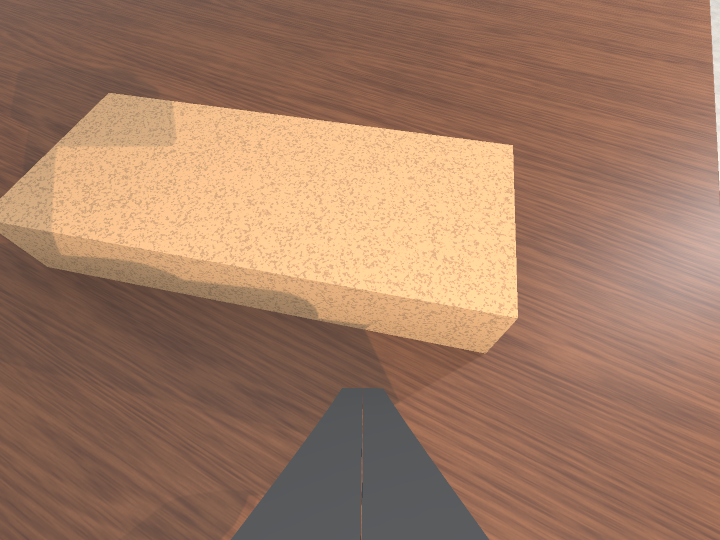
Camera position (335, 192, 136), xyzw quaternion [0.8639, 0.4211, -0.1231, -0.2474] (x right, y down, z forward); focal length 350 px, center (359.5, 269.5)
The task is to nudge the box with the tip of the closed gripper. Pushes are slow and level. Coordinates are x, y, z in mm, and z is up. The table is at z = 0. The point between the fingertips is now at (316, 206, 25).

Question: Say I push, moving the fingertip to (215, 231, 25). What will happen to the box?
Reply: It slides, and turns counterclockwise by about 10° (seen from above).

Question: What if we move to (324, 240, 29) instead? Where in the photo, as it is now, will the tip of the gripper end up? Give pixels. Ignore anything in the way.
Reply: (459, 347)

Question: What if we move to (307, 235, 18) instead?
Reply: (407, 330)

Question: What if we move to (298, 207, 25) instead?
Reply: (328, 351)

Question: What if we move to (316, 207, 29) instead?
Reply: (364, 395)
